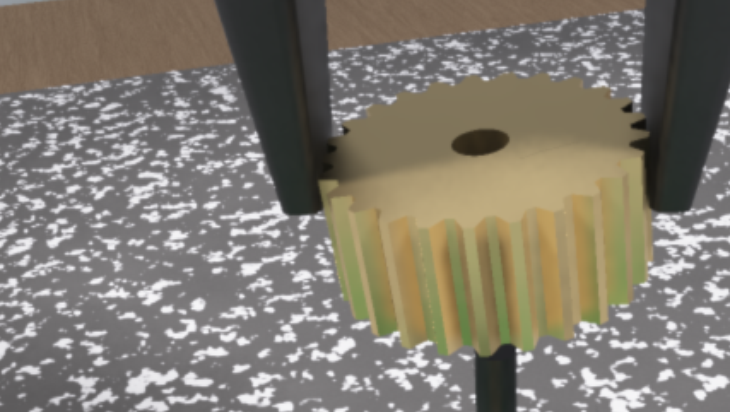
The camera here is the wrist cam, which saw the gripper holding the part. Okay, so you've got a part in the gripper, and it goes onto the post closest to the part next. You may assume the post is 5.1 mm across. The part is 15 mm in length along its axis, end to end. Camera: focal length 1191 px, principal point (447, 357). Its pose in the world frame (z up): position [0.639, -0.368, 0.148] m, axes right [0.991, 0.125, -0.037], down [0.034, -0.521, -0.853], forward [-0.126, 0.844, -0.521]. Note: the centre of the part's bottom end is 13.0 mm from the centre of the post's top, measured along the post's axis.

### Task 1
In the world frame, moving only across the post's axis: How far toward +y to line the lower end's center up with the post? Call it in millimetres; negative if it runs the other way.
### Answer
2.6
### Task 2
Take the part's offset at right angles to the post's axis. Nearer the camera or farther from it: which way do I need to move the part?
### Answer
Farther from it.
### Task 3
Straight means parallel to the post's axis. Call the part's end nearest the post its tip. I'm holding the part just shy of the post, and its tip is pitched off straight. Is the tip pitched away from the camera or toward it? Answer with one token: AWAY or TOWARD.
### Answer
AWAY
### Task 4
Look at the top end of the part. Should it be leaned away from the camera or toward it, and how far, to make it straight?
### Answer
Away from the camera, 5.3 degrees
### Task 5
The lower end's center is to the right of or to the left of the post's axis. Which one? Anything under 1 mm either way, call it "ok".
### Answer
ok
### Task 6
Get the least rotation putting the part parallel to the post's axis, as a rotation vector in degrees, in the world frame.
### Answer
[-6, 4, 0]
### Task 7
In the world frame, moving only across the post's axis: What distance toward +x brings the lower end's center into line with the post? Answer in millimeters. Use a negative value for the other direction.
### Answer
-0.4
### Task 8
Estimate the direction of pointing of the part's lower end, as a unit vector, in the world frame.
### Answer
[0.08, 0.10, -0.99]
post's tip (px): (495, 349)
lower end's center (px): (495, 262)
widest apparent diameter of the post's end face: 43 px
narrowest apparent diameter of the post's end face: 22 px
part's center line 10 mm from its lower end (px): (485, 183)
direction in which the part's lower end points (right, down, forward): [0.13, 0.80, 0.59]
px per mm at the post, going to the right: 8.4
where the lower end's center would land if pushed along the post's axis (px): (496, 361)
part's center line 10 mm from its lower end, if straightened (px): (493, 179)
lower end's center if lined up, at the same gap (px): (493, 252)
